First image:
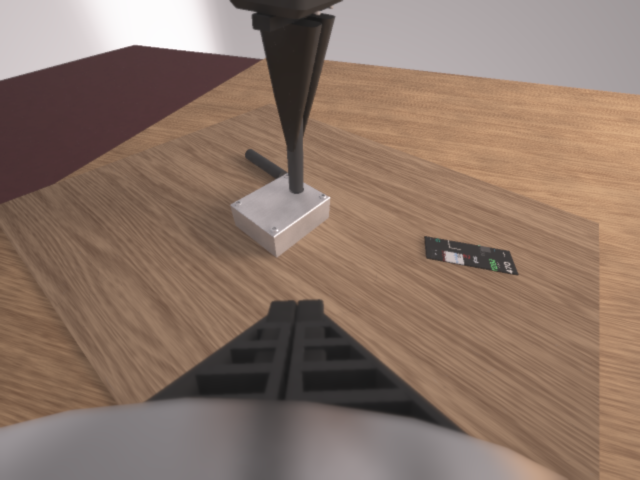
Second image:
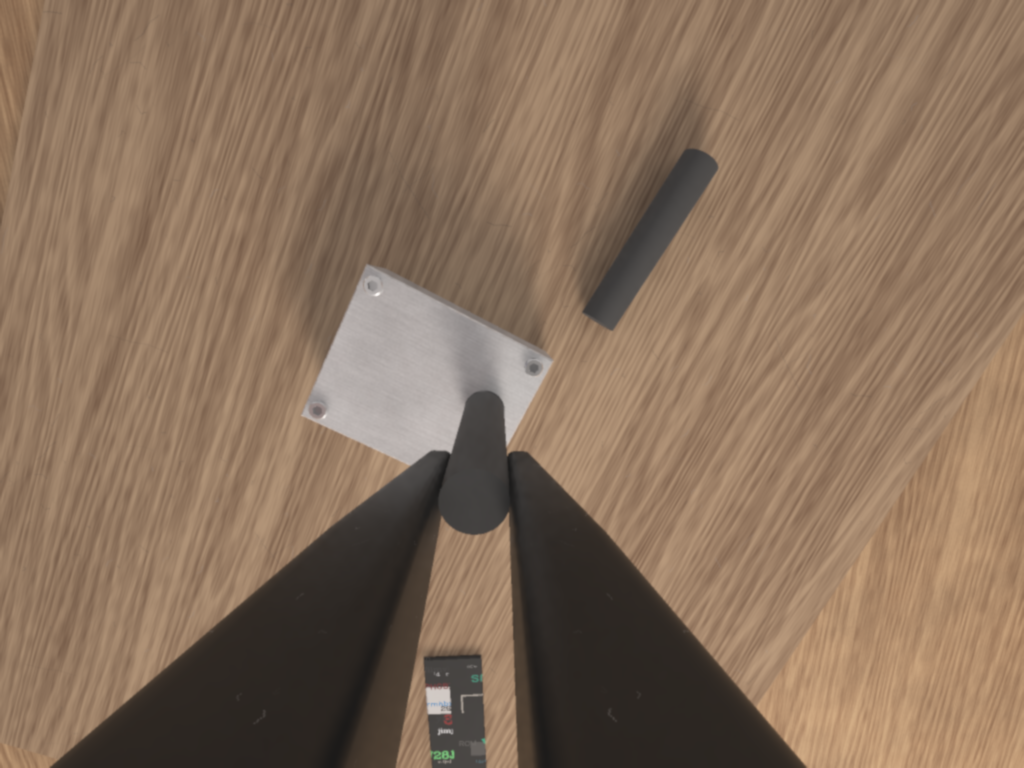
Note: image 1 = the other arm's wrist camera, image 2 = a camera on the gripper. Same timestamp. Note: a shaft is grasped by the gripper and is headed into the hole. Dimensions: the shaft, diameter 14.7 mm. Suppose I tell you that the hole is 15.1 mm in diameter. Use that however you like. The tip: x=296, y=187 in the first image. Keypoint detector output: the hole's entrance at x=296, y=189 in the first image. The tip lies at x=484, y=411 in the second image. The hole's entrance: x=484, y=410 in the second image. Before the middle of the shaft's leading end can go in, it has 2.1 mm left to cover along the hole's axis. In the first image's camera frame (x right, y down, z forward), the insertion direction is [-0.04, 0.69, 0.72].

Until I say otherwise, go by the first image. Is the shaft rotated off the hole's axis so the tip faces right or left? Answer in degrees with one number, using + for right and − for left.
0
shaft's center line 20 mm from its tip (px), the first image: x=295, y=170
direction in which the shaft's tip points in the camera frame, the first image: [-0.04, 0.69, 0.72]
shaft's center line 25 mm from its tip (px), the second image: x=481, y=432
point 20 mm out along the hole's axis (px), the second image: x=482, y=426
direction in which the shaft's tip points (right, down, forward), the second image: [-0.02, -0.21, 0.98]
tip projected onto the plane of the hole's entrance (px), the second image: x=484, y=409
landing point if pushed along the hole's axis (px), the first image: x=296, y=189

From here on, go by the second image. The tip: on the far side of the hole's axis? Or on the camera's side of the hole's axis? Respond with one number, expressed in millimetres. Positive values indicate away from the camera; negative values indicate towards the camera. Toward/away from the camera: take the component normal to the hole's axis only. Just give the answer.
0
